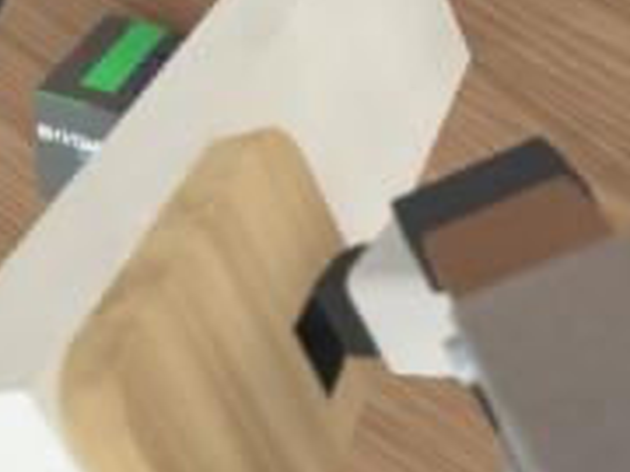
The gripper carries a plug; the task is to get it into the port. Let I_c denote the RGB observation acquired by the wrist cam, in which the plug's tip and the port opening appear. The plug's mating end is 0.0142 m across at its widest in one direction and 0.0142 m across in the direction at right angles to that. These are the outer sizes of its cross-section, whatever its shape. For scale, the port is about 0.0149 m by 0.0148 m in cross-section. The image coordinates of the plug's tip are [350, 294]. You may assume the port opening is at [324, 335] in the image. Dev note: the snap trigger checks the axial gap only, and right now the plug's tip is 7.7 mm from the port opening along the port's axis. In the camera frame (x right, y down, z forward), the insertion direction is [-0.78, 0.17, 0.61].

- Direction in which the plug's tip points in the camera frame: [-0.65, 0.09, 0.76]
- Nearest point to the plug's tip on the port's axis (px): [367, 330]
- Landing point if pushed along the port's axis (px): [307, 300]
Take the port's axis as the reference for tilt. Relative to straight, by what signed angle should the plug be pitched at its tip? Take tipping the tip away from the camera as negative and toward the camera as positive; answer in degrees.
+11°
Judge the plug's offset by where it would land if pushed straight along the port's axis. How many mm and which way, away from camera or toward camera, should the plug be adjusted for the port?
4.1 mm away from the camera.
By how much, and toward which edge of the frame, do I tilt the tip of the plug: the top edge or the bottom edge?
5° toward the bottom edge
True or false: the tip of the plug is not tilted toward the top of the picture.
False
